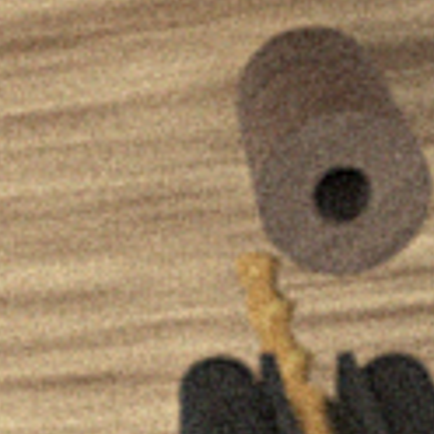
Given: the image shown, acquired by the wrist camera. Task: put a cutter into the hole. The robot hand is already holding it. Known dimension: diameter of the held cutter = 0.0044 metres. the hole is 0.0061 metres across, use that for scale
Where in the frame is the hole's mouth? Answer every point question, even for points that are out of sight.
[344, 195]
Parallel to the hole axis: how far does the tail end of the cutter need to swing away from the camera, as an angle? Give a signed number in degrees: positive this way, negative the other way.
2.1
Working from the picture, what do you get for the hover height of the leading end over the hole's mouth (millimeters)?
15.9 mm
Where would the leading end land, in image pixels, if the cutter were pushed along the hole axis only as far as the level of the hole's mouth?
[246, 202]
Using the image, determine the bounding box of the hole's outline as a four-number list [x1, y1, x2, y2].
[314, 167, 374, 223]
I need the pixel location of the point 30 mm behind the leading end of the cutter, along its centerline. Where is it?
[300, 397]
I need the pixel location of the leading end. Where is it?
[258, 262]
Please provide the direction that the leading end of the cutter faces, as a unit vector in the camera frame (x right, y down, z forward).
[0.01, -0.43, 0.90]
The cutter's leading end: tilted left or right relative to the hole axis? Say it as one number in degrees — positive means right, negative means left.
-2.1
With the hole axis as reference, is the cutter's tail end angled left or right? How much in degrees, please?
Right, 2.1°
